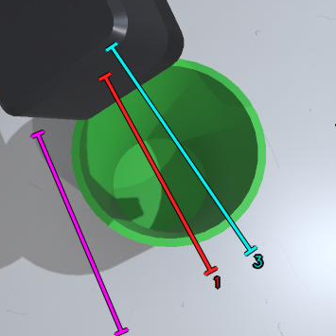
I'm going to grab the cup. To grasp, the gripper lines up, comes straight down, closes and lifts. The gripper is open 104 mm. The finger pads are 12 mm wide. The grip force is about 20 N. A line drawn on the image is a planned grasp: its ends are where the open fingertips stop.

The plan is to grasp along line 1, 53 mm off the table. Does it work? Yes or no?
Yes
